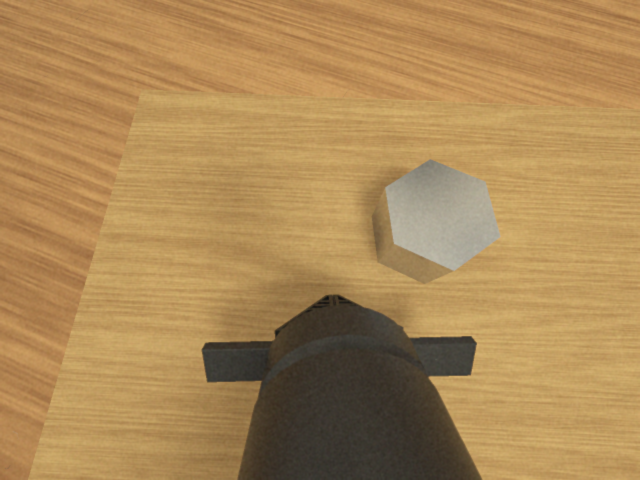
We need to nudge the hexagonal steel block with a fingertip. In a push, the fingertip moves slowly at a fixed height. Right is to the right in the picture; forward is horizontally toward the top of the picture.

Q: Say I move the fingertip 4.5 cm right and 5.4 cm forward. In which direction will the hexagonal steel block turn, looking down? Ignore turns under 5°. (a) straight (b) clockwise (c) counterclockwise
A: b
